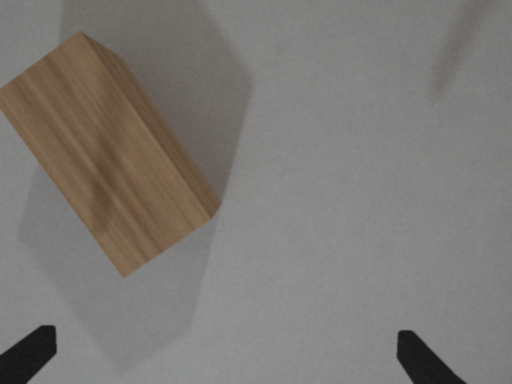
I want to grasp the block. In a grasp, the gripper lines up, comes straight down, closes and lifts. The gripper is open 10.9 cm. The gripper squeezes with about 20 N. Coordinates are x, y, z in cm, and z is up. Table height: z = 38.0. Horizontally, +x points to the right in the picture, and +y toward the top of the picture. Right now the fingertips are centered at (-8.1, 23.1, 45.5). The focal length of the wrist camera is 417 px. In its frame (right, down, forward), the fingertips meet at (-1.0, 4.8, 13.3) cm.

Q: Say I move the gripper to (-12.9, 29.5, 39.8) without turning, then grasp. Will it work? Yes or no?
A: Yes

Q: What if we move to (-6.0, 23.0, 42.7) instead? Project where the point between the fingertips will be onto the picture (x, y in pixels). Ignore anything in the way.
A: (285, 312)

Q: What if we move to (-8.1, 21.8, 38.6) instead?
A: (237, 302)
